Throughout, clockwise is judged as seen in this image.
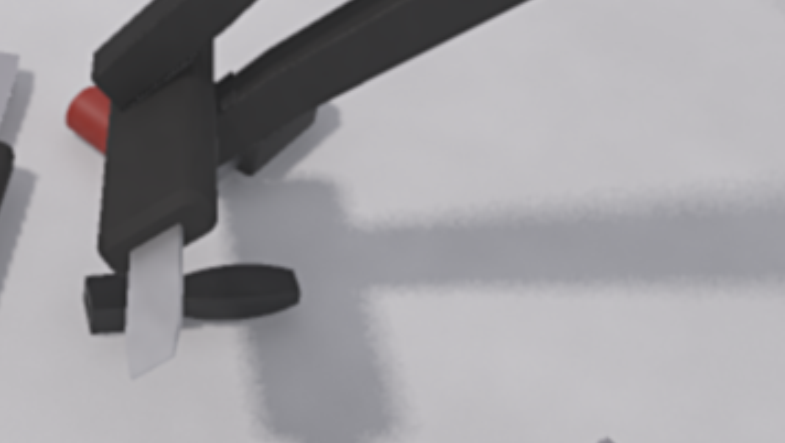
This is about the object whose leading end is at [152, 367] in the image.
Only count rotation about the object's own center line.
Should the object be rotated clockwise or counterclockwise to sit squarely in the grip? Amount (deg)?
6.2° counterclockwise

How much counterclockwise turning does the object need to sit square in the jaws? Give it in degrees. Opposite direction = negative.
6.2

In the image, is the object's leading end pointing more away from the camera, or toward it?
toward
